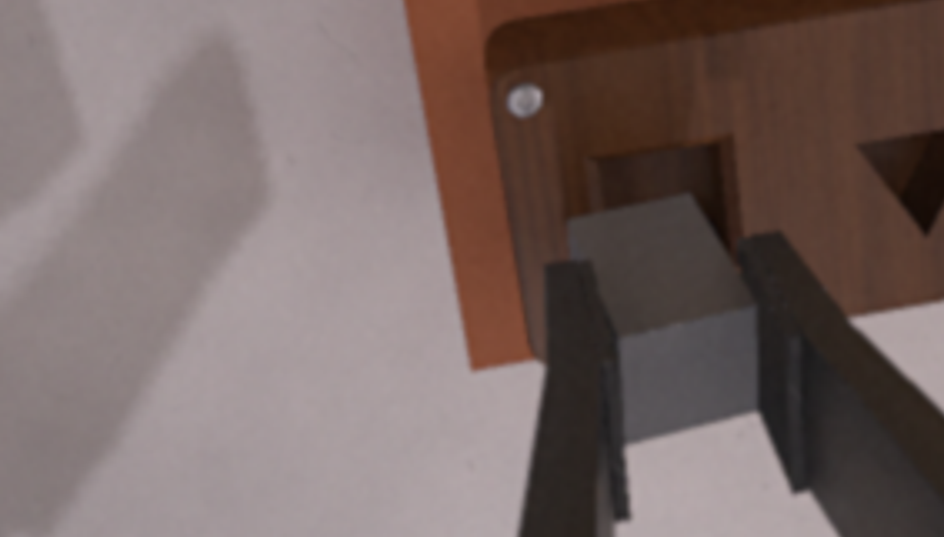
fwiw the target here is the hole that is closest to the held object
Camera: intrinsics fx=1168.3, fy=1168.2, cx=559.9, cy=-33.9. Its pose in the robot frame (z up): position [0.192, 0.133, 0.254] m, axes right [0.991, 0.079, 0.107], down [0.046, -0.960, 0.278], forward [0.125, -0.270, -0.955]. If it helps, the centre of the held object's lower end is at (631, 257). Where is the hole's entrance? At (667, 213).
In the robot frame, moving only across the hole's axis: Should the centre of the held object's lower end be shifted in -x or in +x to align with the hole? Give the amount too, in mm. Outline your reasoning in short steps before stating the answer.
Move right ≈ 7.6 mm, along [0.92, 0.40, 0.00]
Move away from the camera ≈ -0.4 mm, along [0.40, -0.92, 0.00]
x: 7.6 × 0.92 + -0.4 × 0.4 = 6.8 mm
Final answer: +x, 6.8 mm
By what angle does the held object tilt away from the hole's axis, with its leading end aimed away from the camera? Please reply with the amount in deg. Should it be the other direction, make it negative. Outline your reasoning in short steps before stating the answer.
If it were straight, the held object would be seen about 32° from end-on
It's seen about 42° from end-on
Its tail end leans 42 - 32 = 10° away from the camera, so its leading end points toward the camera
Final answer: -10
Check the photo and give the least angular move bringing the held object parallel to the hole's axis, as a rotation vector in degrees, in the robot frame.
[-7, -9, 0]
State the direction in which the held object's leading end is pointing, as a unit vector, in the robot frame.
[-0.16, 0.13, -0.98]
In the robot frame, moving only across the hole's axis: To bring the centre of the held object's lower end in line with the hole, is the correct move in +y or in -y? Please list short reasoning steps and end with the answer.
Move right ≈ 7.6 mm, along [0.92, 0.40, 0.00]
Move away from the camera ≈ -0.4 mm, along [0.40, -0.92, 0.00]
y: 7.6 × 0.4 + -0.4 × -0.92 = 3.4 mm
Final answer: +y
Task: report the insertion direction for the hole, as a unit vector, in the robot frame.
[0.00, 0.00, -1.00]
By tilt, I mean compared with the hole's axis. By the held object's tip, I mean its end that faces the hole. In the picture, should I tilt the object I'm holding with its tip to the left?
No
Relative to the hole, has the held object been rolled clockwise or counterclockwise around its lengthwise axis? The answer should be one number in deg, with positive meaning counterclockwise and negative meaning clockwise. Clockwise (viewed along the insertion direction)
-2
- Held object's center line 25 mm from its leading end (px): (688, 371)
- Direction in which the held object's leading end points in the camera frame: [-0.25, -0.40, 0.88]
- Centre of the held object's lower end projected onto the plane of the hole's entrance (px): (623, 231)
